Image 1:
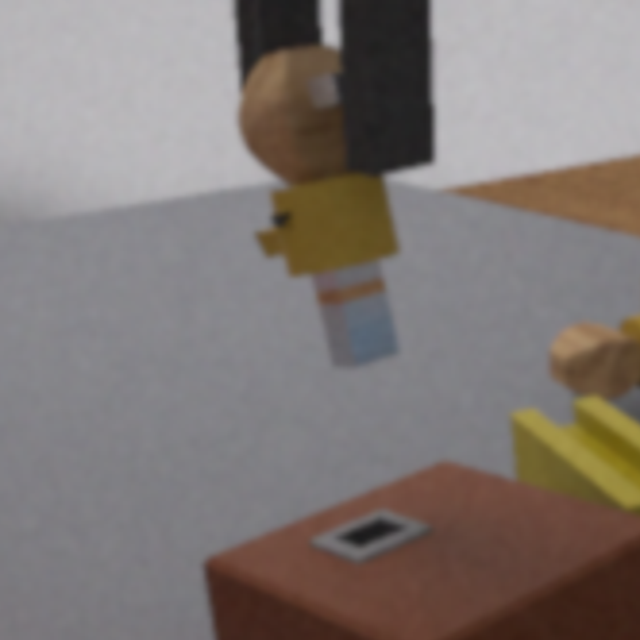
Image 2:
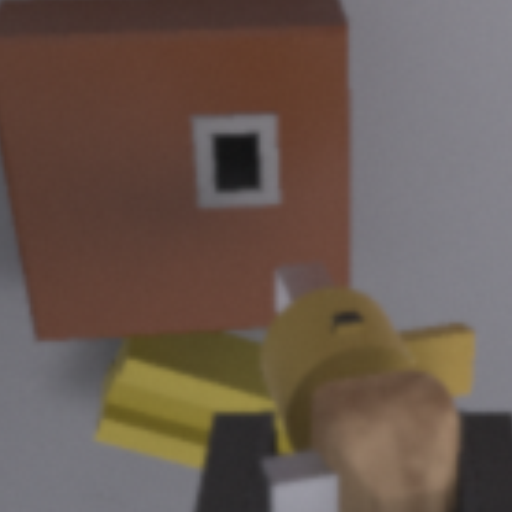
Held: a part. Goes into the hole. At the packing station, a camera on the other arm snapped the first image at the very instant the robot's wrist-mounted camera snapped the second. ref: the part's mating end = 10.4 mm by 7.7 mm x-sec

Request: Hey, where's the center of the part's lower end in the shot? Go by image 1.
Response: (366, 360)
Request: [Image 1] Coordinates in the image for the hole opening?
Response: (370, 532)
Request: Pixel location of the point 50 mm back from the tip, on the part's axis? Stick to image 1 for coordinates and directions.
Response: (307, 97)
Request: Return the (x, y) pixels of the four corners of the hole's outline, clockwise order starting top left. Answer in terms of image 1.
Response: (333, 537), (379, 517), (407, 527), (361, 548)
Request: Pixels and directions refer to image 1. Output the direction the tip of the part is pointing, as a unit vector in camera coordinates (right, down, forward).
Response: [0.20, 0.97, 0.14]
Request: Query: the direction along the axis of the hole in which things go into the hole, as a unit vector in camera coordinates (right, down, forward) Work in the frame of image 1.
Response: [0.09, 0.96, 0.26]
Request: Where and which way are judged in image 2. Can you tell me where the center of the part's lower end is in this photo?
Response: (299, 290)
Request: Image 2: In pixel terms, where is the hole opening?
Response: (236, 163)
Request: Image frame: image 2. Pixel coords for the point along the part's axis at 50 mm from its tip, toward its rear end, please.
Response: (390, 483)
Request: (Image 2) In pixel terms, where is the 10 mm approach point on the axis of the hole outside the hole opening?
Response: (237, 186)
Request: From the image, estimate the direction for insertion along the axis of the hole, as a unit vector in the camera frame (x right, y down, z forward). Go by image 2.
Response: [-0.12, -0.52, 0.85]
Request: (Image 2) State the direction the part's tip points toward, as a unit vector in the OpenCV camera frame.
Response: [-0.28, -0.51, 0.82]
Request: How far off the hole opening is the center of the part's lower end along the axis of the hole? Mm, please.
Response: 28.9 mm
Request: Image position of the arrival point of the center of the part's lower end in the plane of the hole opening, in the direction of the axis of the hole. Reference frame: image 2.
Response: (288, 213)
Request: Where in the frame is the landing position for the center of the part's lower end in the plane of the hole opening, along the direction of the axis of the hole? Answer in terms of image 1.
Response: (384, 503)
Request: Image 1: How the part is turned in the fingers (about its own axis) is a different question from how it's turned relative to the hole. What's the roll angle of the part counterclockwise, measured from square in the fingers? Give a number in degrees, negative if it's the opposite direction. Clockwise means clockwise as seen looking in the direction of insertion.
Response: 0
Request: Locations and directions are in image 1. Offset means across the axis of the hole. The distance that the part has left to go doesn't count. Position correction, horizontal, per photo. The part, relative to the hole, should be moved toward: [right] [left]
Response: Left
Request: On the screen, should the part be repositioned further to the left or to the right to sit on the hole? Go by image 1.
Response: It should be repositioned further to the left.
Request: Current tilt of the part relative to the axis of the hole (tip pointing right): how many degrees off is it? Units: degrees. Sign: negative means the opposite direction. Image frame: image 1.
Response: 5
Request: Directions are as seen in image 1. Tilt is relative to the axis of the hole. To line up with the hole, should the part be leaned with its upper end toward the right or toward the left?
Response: Its upper end should be leaned toward the right.
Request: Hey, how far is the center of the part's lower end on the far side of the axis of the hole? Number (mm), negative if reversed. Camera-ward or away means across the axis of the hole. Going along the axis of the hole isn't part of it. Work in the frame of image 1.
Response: 13.4
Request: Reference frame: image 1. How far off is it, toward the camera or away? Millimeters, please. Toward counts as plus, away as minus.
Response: -13.4 mm
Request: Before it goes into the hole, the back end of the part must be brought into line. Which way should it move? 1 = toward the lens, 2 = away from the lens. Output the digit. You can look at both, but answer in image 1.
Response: 1
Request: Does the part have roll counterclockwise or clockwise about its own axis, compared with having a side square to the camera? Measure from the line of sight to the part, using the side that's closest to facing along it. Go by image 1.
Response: counterclockwise
